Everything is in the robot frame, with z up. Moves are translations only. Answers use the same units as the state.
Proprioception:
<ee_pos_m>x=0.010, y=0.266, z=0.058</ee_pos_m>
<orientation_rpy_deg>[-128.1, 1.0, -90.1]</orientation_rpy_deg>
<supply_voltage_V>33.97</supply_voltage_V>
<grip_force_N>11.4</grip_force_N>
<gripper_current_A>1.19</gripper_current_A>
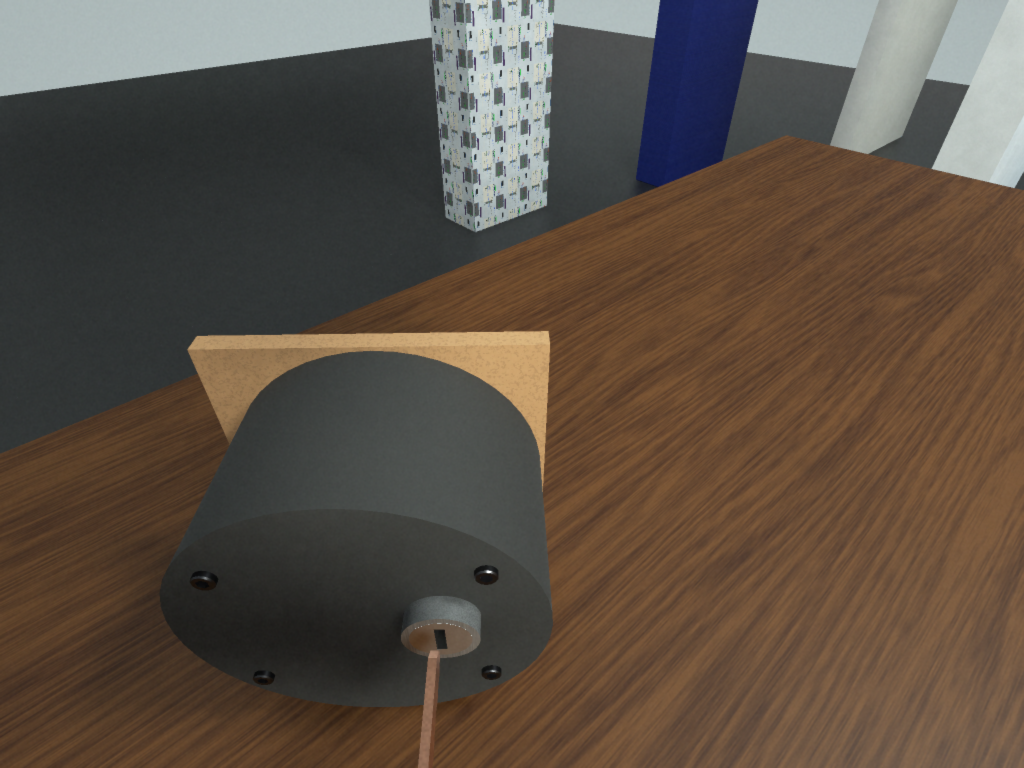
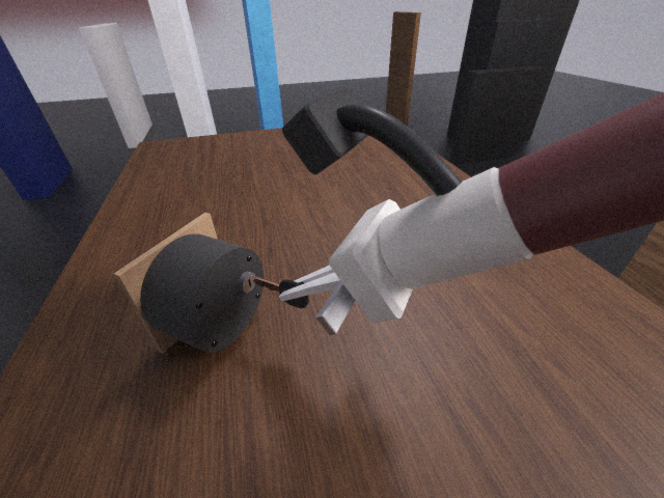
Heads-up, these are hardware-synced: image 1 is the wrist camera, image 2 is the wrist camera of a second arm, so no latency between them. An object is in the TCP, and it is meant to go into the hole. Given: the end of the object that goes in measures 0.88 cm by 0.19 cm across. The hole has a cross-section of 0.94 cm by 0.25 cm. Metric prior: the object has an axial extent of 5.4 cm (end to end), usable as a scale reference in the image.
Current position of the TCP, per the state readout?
x=0.010, y=0.266, z=0.058
